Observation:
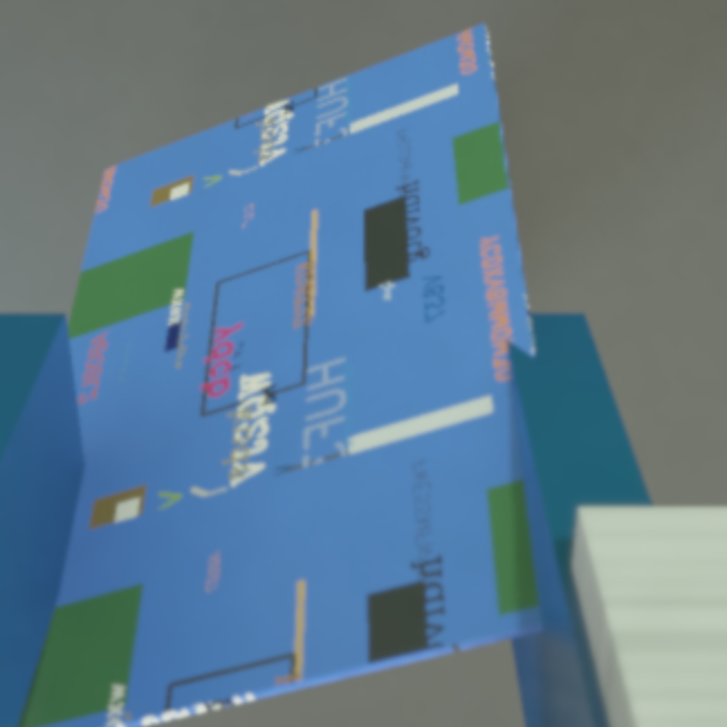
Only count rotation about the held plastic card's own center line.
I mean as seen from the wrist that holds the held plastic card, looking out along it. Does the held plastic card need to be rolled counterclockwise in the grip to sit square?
No

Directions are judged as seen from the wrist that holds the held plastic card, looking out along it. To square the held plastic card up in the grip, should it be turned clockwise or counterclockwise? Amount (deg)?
Clockwise, 24°

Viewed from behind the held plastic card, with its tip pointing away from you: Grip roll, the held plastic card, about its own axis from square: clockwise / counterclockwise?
Counterclockwise
